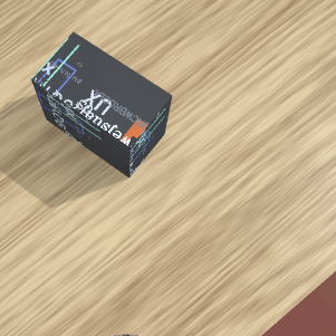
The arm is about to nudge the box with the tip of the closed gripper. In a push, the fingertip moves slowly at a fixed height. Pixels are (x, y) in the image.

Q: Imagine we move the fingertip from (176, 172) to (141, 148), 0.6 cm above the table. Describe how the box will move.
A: It slides along with almost no turn.
